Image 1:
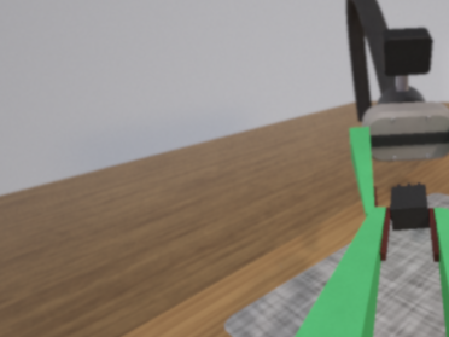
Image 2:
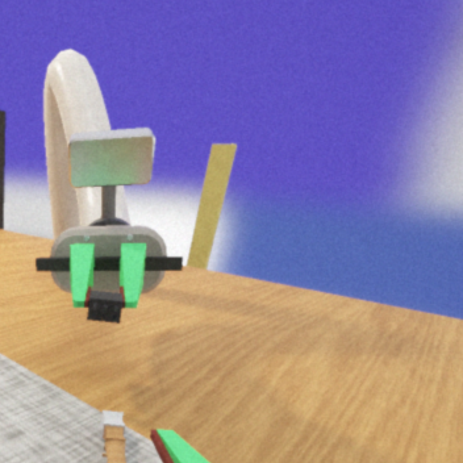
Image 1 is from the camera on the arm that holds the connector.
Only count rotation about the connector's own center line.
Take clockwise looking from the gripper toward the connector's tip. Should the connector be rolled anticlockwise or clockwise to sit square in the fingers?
Clockwise
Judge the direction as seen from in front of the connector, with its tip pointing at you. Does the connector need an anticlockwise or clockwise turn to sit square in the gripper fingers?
Anticlockwise
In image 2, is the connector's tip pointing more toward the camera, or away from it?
Toward
